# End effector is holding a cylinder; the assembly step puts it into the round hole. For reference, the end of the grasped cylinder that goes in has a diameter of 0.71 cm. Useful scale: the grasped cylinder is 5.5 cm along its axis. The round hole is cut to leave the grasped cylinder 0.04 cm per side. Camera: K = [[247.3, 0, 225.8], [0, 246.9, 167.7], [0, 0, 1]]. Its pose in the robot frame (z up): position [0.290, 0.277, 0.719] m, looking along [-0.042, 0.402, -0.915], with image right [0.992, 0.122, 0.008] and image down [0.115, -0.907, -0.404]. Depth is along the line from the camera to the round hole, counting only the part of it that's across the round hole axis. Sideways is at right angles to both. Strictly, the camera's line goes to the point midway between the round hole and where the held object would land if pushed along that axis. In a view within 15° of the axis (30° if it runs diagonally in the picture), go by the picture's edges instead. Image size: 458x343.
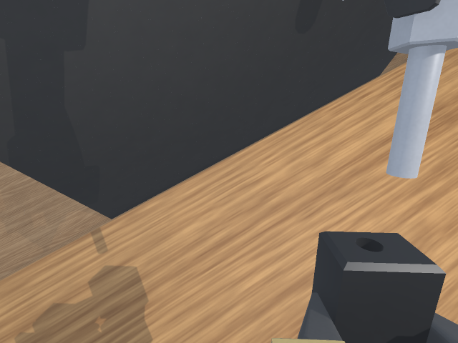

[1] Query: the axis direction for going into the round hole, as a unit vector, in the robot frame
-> [0.09, -0.77, -0.63]
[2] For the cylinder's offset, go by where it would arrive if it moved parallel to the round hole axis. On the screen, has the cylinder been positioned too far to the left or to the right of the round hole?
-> It has been positioned too far to the right.
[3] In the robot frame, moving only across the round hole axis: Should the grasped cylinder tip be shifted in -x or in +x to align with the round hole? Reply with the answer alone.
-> -x
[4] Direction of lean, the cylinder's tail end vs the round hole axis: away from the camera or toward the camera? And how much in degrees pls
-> 0°
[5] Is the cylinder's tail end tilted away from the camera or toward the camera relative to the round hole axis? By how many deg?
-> 0°
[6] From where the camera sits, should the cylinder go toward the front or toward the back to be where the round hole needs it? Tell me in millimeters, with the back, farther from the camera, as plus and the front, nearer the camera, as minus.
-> +1.6 mm
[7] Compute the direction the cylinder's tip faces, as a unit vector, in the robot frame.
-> [0.09, -0.77, -0.63]
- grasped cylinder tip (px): (401, 174)
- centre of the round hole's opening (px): (369, 244)
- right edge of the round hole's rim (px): (383, 248)
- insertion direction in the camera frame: [-0.01, 0.96, 0.26]
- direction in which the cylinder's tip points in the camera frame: [-0.01, 0.96, 0.26]
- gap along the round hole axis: 24.0 mm
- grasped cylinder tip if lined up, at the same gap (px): (382, 170)
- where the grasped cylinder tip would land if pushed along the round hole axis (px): (385, 251)
